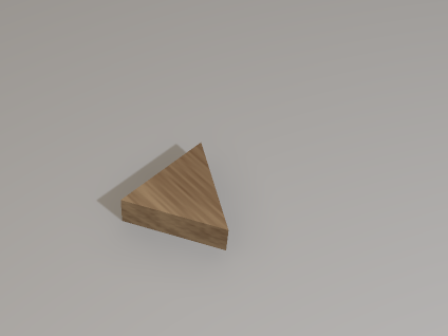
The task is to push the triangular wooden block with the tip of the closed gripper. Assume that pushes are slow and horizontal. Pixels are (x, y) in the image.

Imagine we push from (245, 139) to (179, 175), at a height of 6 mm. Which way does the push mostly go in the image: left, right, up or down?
left

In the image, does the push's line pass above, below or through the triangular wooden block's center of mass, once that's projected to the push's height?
Above it

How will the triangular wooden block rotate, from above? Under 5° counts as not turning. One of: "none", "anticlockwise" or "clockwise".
anticlockwise
